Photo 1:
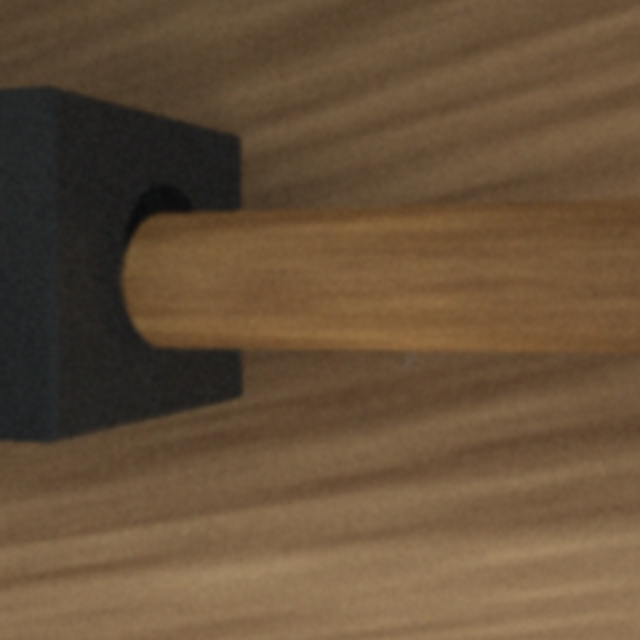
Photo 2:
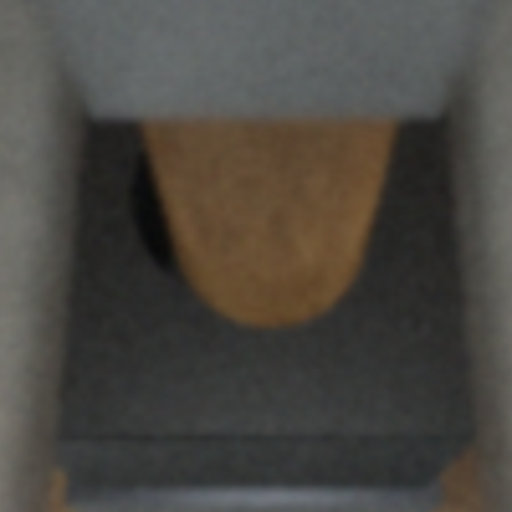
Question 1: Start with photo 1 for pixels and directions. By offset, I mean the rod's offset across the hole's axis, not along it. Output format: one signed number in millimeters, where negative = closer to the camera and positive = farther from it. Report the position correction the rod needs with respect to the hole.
3
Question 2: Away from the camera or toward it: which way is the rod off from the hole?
toward
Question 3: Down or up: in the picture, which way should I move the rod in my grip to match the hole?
up
